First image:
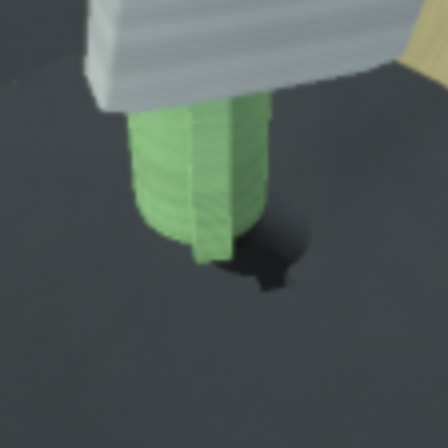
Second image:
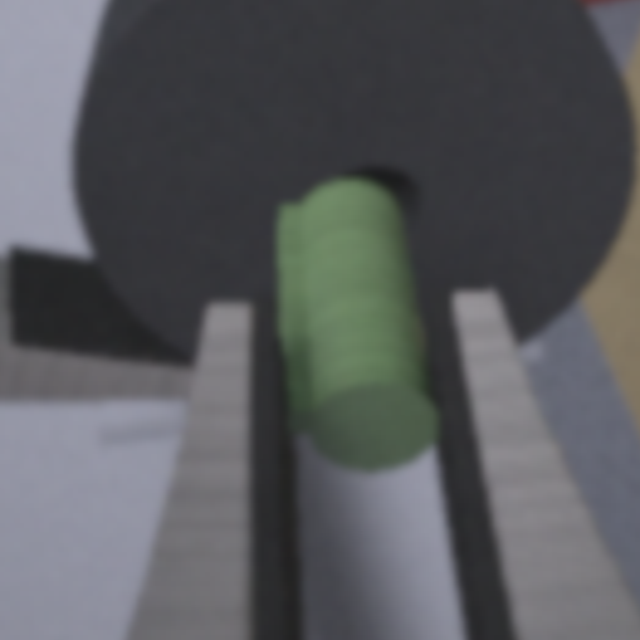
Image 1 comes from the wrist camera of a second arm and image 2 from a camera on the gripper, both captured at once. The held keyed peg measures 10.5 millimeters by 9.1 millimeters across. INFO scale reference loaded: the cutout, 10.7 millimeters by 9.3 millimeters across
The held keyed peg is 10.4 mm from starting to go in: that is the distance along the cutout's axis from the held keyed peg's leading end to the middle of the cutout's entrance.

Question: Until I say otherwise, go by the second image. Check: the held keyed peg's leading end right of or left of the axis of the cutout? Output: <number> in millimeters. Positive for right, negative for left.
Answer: -2.6

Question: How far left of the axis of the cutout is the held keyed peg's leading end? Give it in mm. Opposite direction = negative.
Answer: 2.6

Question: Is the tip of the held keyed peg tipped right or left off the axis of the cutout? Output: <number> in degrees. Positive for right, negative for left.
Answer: 1

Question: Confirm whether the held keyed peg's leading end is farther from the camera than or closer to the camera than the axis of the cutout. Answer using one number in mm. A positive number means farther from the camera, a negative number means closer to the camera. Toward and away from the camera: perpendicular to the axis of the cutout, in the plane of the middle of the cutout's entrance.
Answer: -5.5

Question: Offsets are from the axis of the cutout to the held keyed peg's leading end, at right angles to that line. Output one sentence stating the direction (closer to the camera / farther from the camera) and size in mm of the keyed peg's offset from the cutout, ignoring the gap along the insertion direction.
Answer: The keyed peg is 5.5 mm closer to the camera.

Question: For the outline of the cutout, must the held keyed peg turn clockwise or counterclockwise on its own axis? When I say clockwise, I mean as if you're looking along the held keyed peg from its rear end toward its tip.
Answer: counterclockwise

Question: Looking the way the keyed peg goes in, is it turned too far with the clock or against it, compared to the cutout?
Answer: With it
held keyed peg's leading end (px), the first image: [201, 192]
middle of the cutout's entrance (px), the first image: [252, 230]
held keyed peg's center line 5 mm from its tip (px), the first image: [199, 145]
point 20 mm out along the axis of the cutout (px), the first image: [258, 48]
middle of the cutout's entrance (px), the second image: [375, 205]
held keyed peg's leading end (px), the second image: [349, 223]
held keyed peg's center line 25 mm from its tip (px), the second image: [372, 413]
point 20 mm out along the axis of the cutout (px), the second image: [398, 335]
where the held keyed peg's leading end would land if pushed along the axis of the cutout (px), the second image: [340, 161]
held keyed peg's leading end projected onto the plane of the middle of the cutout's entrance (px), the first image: [203, 276]
